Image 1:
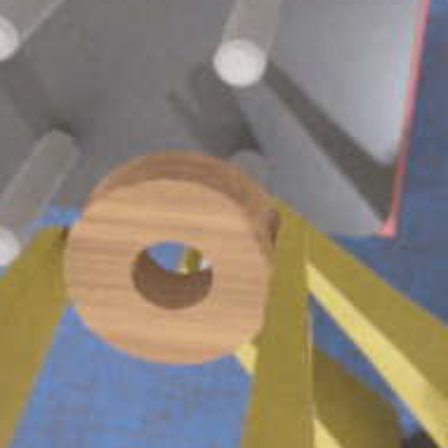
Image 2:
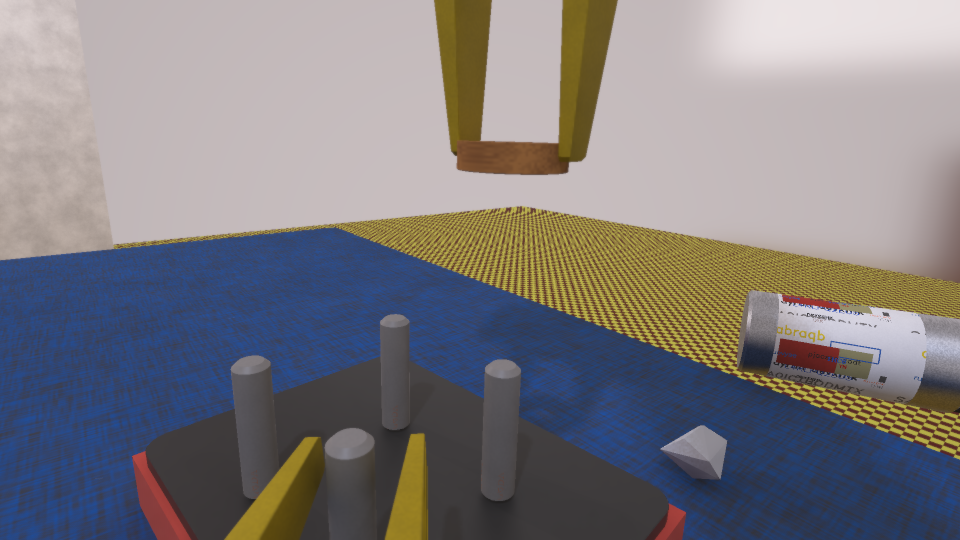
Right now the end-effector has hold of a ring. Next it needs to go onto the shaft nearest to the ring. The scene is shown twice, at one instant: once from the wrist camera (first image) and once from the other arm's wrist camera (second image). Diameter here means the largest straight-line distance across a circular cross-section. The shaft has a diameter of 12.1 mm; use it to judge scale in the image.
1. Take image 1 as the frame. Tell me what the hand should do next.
It's lined up and straight, so push it straight on.
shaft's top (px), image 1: (238, 66)
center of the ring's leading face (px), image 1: (183, 240)
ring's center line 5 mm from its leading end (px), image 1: (176, 261)
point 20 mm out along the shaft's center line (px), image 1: (225, 108)
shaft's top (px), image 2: (503, 364)
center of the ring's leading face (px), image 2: (512, 170)
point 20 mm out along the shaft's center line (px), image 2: (505, 308)
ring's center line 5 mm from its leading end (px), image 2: (512, 153)
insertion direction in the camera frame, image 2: [-0.03, 0.97, 0.25]
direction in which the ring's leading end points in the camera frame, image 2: [-0.02, 0.97, 0.24]
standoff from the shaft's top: 64.1 mm
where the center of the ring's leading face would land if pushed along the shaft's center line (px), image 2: (503, 364)
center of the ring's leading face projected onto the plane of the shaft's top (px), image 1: (238, 65)
